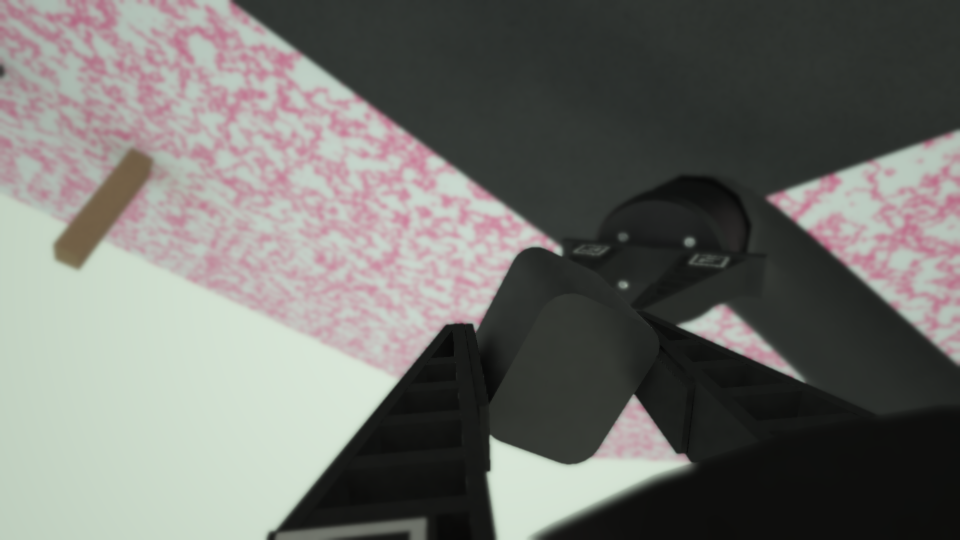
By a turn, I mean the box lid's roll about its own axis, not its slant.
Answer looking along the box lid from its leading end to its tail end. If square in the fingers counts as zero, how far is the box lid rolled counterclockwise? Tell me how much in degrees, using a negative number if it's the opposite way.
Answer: +28
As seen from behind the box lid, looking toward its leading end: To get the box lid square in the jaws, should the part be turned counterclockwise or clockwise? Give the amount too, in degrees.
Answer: Counterclockwise, 28°
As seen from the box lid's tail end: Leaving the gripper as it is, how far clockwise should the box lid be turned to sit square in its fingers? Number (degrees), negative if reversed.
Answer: -28
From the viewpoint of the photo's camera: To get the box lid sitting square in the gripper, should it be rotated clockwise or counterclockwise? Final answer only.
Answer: Counterclockwise
